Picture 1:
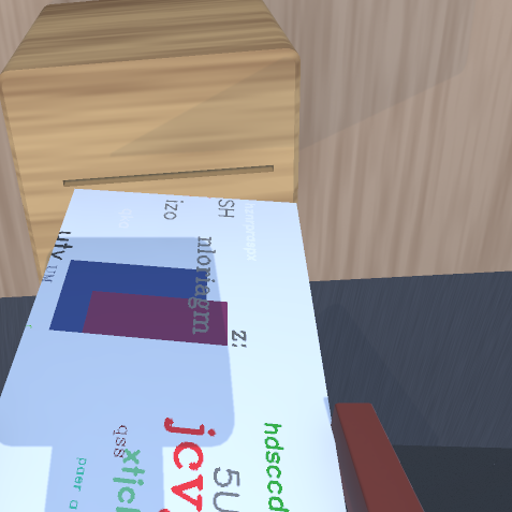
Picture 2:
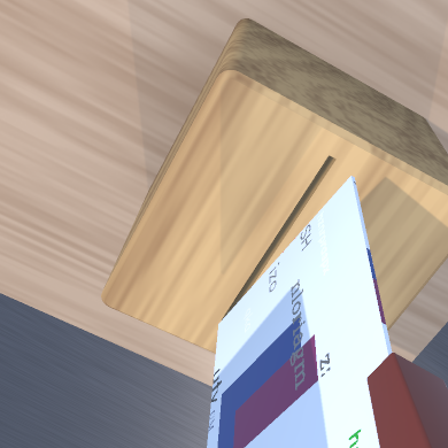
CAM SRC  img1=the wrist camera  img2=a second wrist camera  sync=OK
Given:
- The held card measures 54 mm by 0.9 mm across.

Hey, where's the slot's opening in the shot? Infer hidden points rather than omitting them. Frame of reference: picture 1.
[167, 176]

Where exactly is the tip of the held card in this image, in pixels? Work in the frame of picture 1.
[183, 196]

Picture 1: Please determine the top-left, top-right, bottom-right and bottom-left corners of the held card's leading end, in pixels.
[80, 188], [290, 202], [290, 205], [80, 191]

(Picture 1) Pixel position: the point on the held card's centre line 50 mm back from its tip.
[165, 385]

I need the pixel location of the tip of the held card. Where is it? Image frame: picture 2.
[280, 256]

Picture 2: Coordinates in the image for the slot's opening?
[274, 244]

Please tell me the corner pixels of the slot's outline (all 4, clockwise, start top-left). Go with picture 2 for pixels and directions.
[328, 156], [335, 160], [228, 322], [221, 319]

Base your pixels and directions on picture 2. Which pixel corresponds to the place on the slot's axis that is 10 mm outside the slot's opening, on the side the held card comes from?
[274, 267]

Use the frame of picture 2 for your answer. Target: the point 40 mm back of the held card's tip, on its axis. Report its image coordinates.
[284, 406]

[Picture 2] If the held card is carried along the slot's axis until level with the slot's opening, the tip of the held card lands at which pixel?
[280, 233]

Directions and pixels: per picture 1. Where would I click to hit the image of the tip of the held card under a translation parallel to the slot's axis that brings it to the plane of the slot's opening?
[181, 173]

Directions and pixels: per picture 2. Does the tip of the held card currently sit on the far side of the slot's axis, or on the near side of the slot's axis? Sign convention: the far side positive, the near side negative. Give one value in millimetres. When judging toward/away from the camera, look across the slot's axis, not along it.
-3

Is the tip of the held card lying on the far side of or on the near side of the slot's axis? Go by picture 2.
Near side

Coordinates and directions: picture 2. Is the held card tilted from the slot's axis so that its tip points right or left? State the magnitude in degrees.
Left, 1 degree

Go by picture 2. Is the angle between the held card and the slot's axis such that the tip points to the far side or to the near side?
Near side

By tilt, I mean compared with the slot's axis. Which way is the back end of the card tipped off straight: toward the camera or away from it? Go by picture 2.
The back end is tipped away from the camera.

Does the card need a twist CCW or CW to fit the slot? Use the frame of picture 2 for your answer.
It needs a 5° twist CCW.

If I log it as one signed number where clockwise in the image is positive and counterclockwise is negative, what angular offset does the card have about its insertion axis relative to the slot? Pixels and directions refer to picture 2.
5°

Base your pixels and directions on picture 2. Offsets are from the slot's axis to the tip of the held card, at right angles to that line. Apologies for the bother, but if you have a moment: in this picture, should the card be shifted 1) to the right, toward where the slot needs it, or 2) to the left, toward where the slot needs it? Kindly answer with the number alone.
2

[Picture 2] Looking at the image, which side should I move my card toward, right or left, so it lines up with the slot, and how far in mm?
Left, 1 mm

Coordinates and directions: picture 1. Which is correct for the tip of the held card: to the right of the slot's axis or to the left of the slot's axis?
Right

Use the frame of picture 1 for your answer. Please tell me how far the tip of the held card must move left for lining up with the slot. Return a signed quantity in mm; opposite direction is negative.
4
